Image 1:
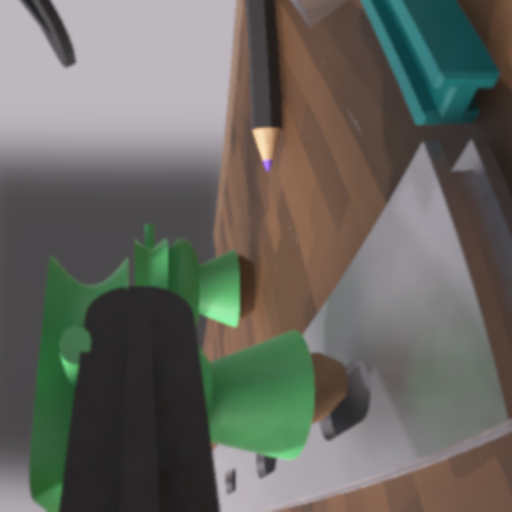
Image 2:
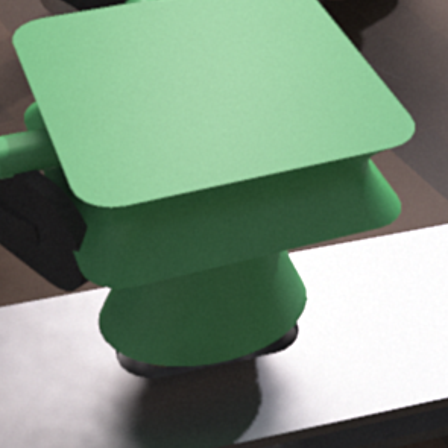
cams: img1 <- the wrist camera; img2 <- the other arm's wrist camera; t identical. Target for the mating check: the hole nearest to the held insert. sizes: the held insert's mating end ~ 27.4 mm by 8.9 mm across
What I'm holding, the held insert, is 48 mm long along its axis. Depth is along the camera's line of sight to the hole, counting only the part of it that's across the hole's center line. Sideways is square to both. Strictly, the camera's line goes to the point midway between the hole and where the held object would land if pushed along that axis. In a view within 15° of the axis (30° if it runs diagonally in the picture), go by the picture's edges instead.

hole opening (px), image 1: [341, 402]
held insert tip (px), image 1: [330, 392]
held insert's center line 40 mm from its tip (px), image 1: [104, 403]
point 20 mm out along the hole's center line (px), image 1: [232, 413]
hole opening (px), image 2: [208, 339]
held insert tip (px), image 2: [204, 340]
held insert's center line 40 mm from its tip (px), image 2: [204, 132]
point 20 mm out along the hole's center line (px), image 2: [209, 246]
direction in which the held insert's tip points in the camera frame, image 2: [-0.02, 0.72, 0.69]
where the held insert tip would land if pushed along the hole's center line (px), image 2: [204, 349]
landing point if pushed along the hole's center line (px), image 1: [341, 391]
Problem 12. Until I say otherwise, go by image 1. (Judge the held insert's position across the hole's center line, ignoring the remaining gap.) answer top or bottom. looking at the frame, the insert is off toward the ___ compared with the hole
top
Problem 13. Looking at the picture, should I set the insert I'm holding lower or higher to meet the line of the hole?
lower
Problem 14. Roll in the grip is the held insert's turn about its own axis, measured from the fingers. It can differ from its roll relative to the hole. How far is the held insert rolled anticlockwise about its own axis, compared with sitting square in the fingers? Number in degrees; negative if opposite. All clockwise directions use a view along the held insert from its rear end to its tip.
-25.6
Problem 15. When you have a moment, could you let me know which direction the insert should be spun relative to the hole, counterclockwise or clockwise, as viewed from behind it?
Clockwise
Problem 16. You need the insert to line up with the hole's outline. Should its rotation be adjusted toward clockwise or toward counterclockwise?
It should be adjusted toward clockwise.
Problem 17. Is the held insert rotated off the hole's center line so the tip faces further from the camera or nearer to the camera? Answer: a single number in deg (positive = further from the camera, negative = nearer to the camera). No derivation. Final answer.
0.0
